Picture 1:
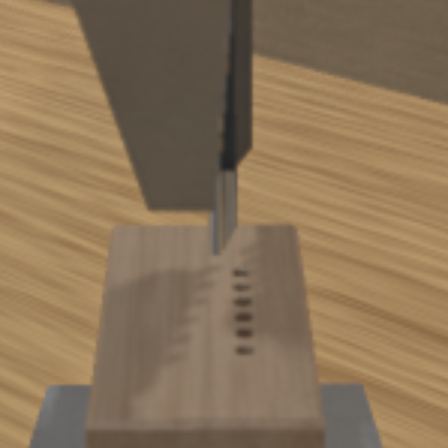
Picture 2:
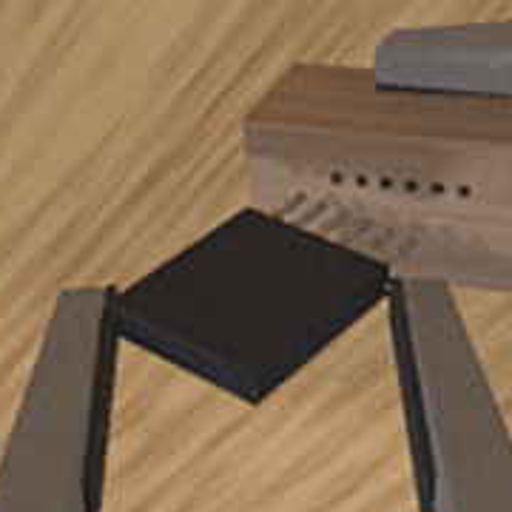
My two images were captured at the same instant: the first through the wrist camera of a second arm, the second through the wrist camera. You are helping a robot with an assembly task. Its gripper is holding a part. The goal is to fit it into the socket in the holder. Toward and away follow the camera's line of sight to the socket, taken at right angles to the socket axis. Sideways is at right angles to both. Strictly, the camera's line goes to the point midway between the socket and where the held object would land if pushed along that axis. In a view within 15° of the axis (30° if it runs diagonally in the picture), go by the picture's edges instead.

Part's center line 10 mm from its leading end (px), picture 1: (223, 146)
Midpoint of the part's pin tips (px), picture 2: (356, 218)
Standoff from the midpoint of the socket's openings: 6.1 mm
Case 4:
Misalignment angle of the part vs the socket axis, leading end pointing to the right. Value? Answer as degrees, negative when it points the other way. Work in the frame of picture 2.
13
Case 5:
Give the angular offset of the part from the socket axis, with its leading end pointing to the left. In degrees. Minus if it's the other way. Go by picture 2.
-13
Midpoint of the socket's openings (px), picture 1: (242, 308)
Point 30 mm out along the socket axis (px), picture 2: (317, 308)
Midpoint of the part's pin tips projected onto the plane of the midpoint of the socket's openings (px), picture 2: (372, 195)
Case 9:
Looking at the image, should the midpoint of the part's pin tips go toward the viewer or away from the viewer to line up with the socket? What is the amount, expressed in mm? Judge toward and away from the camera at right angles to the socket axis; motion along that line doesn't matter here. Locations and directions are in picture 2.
3.7 mm toward
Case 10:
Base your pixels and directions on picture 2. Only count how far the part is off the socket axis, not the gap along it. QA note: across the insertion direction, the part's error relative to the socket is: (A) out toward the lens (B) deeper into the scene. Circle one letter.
B
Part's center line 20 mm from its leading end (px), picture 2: (260, 291)
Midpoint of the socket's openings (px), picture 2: (398, 185)
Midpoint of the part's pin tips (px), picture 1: (223, 240)
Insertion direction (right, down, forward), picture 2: [0.37, -0.48, 0.79]
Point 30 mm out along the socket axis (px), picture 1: (245, 31)
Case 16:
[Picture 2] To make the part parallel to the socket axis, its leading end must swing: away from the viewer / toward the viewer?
Away
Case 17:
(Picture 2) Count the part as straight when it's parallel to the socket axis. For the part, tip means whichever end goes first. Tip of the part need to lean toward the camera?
No
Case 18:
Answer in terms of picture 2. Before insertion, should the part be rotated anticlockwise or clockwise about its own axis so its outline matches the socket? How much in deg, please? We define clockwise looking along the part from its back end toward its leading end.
6 degrees anticlockwise
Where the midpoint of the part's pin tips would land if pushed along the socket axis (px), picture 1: (223, 292)
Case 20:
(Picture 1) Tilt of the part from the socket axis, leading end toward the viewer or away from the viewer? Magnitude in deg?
16 degrees toward
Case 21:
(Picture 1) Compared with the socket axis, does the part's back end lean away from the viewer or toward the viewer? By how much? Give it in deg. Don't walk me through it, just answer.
16 degrees away
